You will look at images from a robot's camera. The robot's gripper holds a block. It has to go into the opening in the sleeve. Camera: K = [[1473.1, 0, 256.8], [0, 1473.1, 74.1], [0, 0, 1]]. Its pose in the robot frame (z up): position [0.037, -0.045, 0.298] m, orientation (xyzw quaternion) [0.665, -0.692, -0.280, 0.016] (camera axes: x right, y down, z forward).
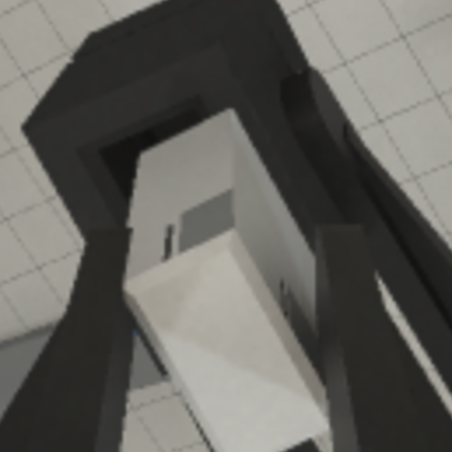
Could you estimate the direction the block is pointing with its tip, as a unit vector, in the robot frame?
[-0.14, 0.38, -0.91]
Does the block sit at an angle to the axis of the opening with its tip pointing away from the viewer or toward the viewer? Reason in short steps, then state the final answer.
Tip at [230, 206]
30 mm back along its center line: [231, 341]
If it were straight, that would be at [179, 365]
The difference has a component of 38.2 px toward the viewer
At about 11.17 px/mm, that's 38.2 / 11.17 = 3.4 mm
Its back end leans asin(3.4 / 30) = 7° that way, so its tip points away from the viewer
Answer: away
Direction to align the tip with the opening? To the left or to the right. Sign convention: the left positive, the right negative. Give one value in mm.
+3.6
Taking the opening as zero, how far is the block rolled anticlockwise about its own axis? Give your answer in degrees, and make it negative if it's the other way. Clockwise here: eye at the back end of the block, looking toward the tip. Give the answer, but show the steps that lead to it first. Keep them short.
Across its tip, its midline runs from [194, 224] to [266, 188]
Matched to the opening, that would run from [193, 224] to [266, 189]
So it's rolled about 1° anticlockwise
Answer: +1
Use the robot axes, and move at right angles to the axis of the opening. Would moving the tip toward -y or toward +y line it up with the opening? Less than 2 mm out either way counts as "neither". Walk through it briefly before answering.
Move to the right ≈ -3.6 mm, along [-0.41, -0.89, -0.20]
Move away from the viewer ≈ 3.8 mm, along [-0.91, 0.38, 0.17]
y: -3.6 × -0.89 + 3.8 × 0.38 = 4.6 mm
Answer: +y
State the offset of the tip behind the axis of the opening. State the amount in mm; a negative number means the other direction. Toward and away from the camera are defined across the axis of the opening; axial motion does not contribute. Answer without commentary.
-3.8
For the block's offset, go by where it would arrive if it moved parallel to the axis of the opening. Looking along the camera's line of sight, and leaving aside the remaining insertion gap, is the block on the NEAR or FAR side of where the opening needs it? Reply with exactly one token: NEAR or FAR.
NEAR
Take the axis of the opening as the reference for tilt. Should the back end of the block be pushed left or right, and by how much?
Left, 6°
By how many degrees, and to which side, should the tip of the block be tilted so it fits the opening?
6° to the right
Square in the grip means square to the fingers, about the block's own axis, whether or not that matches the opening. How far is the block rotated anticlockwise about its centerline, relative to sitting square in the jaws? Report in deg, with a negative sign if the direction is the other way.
+28
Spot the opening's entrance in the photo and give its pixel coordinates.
[188, 217]
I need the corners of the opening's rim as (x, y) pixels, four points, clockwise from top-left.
[94, 155], [192, 113], [280, 277], [183, 315]
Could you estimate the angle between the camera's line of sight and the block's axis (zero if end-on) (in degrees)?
20
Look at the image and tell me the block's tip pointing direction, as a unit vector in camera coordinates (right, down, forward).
[-0.02, -0.26, 0.96]
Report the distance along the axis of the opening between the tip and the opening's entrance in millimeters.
2.5 mm
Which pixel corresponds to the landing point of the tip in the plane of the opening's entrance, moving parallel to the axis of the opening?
[233, 196]
